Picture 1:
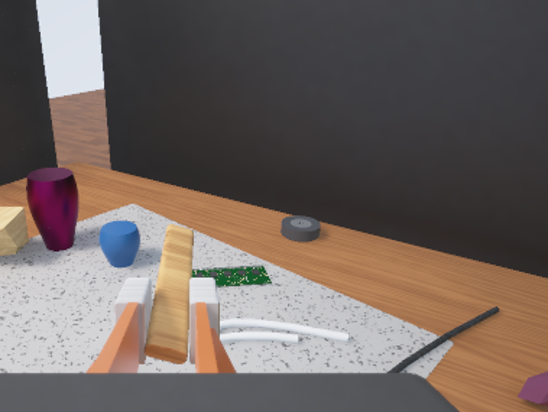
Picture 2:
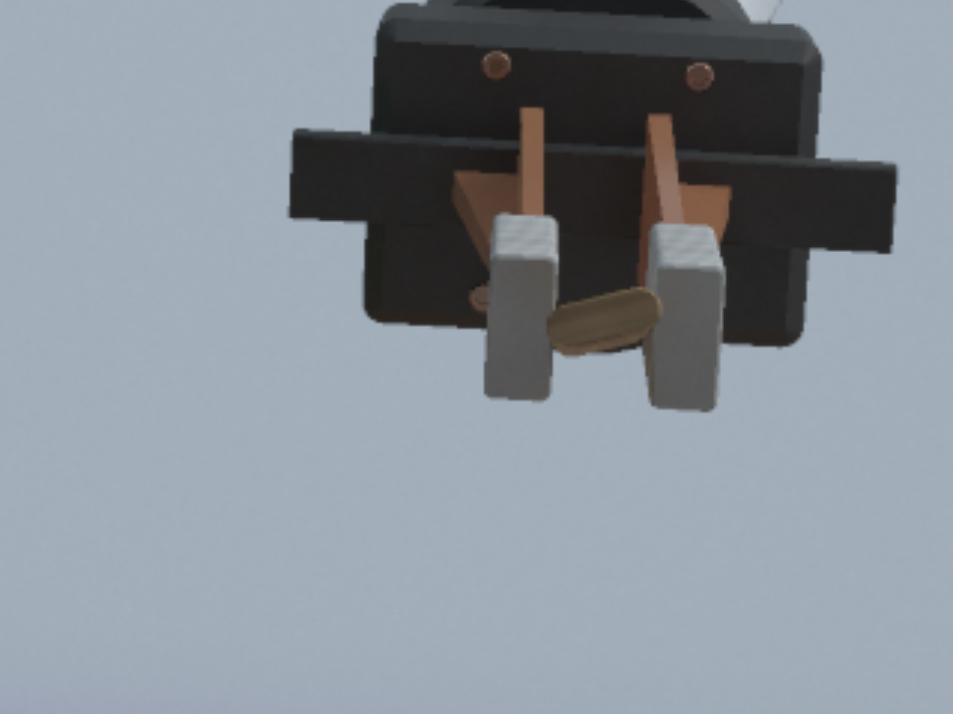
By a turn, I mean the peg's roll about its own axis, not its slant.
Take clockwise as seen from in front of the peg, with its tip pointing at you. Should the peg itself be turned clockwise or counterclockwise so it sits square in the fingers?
Clockwise
